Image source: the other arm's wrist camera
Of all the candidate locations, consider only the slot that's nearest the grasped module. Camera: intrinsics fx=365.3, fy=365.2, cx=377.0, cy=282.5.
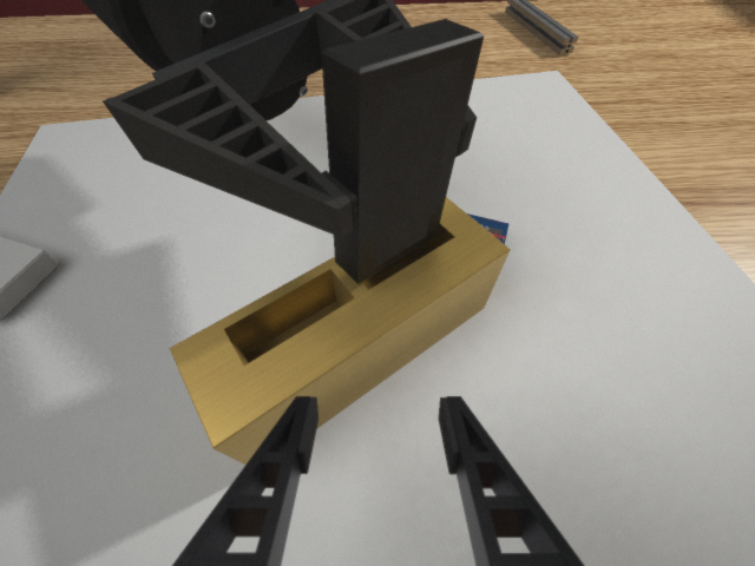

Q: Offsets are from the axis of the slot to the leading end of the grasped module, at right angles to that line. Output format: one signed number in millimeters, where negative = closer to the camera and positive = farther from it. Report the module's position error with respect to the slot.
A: -3
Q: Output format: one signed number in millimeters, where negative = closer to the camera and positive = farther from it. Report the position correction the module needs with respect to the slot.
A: 3
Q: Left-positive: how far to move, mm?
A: -6 mm
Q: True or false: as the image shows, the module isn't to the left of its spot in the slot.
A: False
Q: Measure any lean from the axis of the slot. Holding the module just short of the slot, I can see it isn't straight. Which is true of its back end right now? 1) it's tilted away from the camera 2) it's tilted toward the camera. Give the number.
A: 1
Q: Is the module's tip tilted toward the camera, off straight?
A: Yes.
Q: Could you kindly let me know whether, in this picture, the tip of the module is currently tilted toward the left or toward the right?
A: The tip is tilted toward the left.
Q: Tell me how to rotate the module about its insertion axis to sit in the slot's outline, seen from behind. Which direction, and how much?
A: Clockwise, 4 degrees
